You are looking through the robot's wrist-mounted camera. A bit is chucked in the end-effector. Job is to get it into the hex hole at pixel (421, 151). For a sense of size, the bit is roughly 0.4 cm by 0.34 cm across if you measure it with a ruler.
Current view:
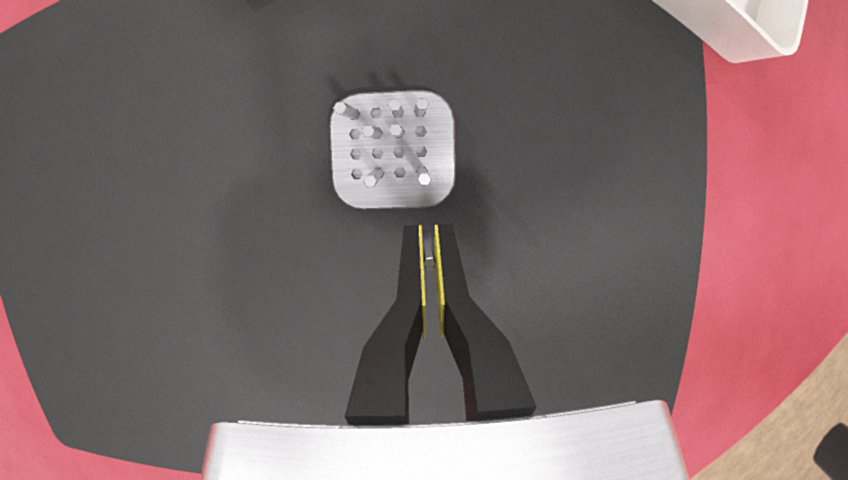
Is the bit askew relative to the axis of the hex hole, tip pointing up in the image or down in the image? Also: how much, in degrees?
0°
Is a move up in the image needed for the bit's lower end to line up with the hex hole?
Yes
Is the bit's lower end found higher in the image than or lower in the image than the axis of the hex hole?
Lower
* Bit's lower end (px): (425, 235)
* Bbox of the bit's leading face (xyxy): [420, 230, 430, 239]
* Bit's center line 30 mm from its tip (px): (428, 257)
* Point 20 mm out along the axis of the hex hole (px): (422, 153)
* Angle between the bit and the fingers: 32°
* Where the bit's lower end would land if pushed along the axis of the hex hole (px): (424, 233)
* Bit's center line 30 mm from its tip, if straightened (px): (428, 257)
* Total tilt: 0°
